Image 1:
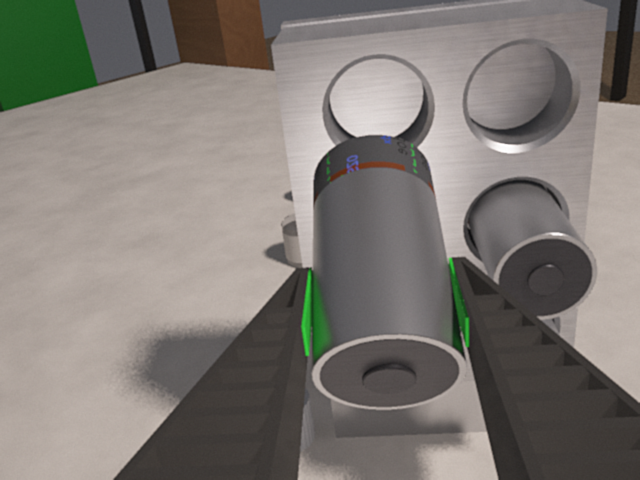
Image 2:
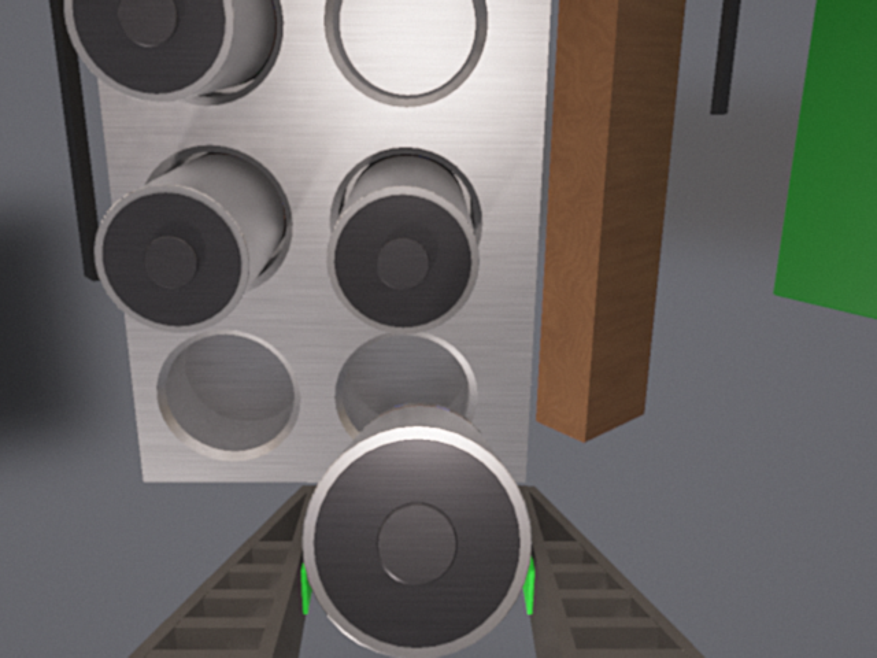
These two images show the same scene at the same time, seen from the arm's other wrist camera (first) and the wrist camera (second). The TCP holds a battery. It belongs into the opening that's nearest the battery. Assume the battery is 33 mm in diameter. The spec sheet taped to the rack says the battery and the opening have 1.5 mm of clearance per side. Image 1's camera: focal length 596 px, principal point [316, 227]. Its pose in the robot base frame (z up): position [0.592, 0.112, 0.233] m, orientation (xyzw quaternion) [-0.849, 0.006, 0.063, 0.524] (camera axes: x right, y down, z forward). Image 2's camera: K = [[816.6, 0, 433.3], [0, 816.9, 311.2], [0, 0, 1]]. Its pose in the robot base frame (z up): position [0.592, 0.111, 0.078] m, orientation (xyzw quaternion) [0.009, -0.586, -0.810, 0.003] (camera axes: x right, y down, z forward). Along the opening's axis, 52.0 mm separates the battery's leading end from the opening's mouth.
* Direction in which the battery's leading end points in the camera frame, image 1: [0.00, -0.74, 0.67]
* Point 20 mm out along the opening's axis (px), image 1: [380, 128]
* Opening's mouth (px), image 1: [378, 111]
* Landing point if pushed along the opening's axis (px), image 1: [367, 124]
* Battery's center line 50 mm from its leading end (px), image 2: [417, 526]
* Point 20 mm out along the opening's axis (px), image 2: [404, 430]
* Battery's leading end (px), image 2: [420, 478]
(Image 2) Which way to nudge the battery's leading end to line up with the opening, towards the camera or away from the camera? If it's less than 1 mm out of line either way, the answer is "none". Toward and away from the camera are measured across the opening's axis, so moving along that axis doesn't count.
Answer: Away
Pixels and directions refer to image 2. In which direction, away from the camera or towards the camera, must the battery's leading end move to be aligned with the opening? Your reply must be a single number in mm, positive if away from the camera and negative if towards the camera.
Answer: 4.5
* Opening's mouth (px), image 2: [406, 397]
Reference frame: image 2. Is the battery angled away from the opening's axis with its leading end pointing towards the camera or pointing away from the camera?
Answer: Away
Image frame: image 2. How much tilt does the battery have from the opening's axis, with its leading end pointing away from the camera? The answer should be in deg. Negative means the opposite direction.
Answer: 21
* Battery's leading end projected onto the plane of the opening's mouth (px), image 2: [420, 383]
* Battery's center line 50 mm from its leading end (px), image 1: [385, 332]
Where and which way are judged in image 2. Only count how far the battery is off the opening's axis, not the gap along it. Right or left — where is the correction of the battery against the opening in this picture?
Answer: Left
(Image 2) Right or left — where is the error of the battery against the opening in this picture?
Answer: Right
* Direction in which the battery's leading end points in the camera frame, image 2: [-0.01, 0.05, 1.00]
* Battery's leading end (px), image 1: [371, 179]
